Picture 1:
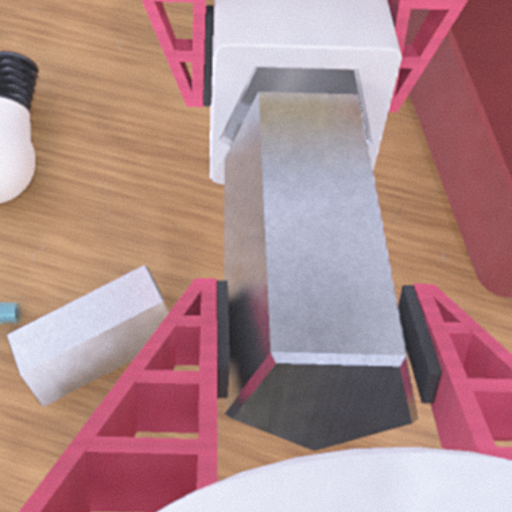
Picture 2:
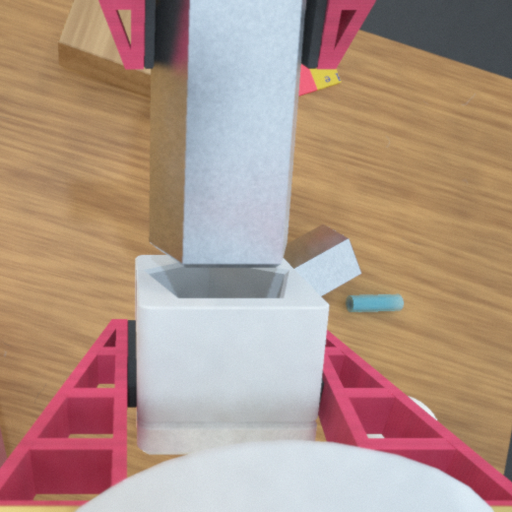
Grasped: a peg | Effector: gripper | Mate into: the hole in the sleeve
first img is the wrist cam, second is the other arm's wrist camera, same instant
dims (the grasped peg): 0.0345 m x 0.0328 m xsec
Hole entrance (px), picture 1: [298, 122]
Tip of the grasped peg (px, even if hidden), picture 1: [300, 140]
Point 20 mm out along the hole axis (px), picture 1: [304, 182]
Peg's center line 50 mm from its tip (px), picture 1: [317, 319]
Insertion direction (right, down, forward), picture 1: [0.02, -0.74, 0.67]
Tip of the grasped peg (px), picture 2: [221, 252]
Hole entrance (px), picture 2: [220, 277]
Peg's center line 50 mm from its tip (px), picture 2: [231, 28]
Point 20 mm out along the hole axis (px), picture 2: [223, 195]
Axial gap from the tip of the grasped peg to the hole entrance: 6 mm
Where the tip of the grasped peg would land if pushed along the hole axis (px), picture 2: [220, 276]
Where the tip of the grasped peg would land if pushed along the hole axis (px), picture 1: [298, 122]
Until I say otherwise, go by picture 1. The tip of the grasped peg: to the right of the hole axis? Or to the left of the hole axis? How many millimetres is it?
0 mm
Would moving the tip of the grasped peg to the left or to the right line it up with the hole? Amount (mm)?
0 mm
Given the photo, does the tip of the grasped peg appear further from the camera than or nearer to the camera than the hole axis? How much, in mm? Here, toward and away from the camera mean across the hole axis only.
0 mm
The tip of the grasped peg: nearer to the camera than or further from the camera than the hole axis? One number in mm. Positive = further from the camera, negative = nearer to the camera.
0
